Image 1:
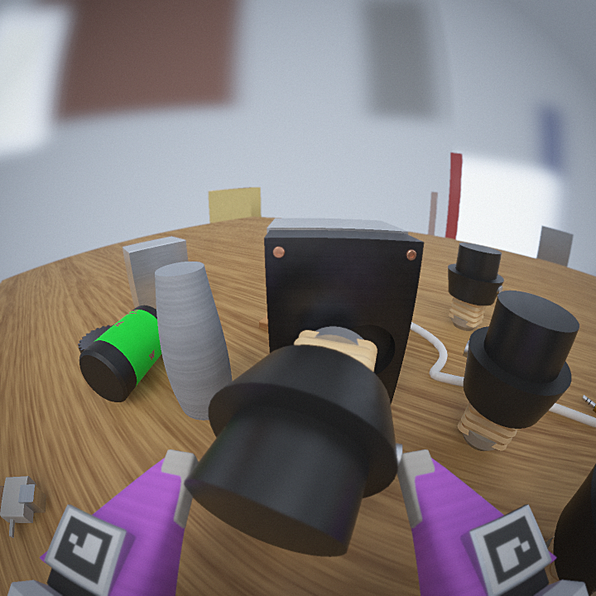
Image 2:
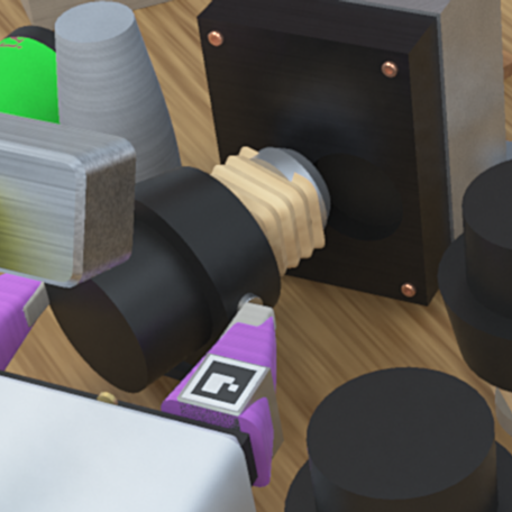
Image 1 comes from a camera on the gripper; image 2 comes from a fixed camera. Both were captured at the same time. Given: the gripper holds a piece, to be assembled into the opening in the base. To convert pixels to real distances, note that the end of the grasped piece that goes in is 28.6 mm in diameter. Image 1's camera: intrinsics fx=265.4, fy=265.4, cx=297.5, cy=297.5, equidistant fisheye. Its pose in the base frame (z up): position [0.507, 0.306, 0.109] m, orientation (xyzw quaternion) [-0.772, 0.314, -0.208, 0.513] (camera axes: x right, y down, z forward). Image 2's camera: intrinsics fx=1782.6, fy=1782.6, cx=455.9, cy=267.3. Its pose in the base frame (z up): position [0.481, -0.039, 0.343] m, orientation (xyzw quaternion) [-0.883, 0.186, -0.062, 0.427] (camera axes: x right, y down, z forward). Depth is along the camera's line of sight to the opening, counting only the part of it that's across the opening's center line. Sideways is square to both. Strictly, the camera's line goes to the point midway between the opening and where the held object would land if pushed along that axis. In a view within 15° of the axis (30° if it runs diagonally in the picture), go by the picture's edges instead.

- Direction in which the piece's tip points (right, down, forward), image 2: [0.67, -0.52, 0.53]
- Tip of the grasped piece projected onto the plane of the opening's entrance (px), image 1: (337, 342)
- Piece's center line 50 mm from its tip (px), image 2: (169, 276)
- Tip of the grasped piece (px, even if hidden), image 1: (339, 350)
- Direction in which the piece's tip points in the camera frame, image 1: [0.34, -0.40, 0.85]
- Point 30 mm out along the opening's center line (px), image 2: (308, 260)
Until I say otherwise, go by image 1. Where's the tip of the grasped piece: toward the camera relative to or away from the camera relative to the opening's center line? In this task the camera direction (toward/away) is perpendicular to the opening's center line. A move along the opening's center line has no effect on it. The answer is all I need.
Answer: Toward
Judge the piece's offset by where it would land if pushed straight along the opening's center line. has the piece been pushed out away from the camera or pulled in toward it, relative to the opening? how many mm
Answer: pulled in toward the camera, 10.5 mm
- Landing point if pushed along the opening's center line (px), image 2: (311, 171)
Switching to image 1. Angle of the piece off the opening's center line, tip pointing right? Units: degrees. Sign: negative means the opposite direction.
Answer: 20
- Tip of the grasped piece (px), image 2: (301, 183)
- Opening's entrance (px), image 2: (354, 197)
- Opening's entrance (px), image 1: (363, 353)
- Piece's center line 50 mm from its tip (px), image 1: (298, 448)
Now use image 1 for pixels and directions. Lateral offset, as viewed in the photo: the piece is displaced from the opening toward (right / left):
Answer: Left
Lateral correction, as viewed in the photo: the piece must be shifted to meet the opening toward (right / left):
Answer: Right
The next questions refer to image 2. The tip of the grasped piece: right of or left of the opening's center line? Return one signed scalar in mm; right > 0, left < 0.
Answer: -14.2
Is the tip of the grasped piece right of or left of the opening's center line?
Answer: Left
